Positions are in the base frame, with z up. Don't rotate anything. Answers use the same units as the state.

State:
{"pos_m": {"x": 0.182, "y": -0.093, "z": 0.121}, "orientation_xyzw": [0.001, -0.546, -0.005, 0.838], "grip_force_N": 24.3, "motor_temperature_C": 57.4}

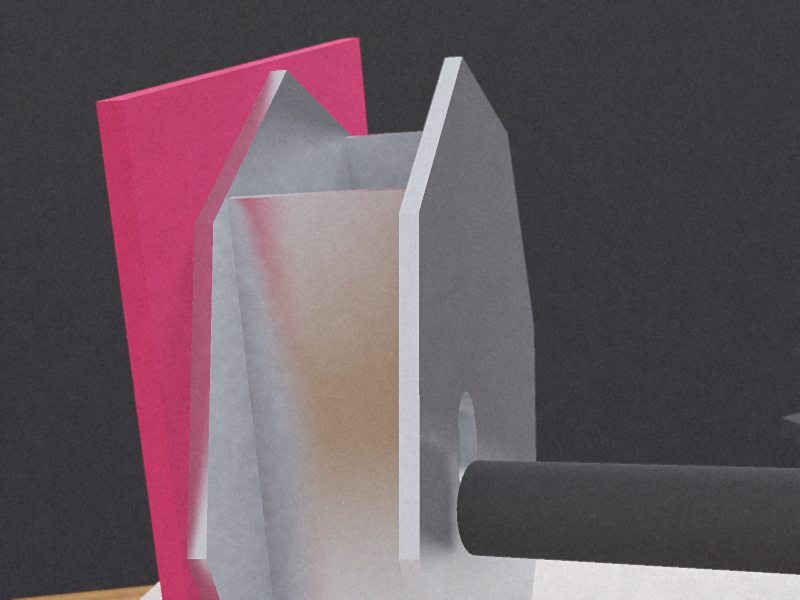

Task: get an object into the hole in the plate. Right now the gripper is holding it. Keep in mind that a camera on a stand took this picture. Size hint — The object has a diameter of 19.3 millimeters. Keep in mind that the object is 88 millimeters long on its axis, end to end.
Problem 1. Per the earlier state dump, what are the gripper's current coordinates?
{"x": 0.182, "y": -0.093, "z": 0.121}
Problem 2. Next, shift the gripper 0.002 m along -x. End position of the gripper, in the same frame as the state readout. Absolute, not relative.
{"x": 0.180, "y": -0.093, "z": 0.121}
